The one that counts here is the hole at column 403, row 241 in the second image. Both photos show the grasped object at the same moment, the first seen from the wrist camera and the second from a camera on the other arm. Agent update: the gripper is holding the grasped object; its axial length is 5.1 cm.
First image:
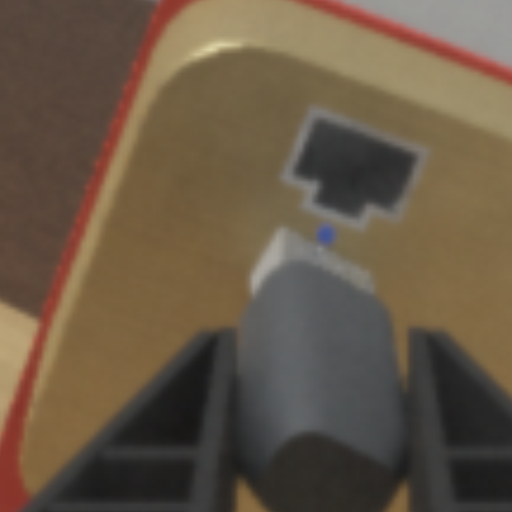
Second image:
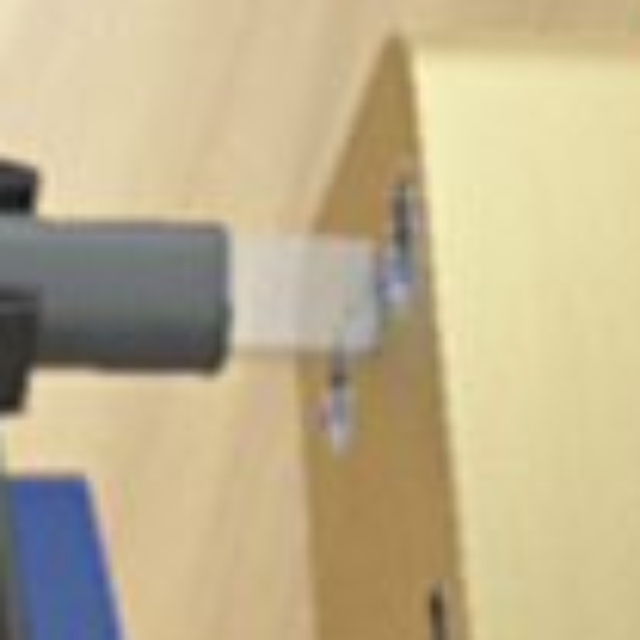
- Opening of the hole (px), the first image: (355, 164)
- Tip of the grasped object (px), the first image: (311, 273)
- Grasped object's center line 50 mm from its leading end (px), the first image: (326, 486)
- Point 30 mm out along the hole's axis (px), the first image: (377, 255)
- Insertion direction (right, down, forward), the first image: [-0.05, -0.39, 0.92]
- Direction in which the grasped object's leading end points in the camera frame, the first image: [-0.03, -0.42, 0.91]
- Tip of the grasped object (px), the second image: (372, 303)
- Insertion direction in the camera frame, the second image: [1.00, 0.03, -0.02]
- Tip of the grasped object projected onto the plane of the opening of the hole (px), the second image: (376, 303)
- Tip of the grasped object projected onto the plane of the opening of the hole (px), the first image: (311, 272)
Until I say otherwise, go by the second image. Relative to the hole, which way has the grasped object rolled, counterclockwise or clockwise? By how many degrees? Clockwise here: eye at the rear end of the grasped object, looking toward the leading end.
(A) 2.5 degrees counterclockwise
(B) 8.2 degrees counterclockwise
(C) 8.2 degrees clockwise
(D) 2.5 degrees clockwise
C
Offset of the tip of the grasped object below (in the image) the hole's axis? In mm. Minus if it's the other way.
+6.3
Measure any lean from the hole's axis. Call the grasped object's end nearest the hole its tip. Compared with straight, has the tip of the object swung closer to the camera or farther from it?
closer
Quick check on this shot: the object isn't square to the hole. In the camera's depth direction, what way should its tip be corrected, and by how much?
Away from the camera, 1.8°
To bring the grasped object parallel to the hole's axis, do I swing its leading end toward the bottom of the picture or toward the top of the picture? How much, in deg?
Down, 0.3 degrees
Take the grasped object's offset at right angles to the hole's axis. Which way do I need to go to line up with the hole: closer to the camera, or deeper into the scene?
Closer to the camera.
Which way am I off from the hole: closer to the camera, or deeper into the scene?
Deeper into the scene.
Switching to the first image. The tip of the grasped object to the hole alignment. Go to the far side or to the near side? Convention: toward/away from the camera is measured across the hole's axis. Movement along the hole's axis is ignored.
Near side
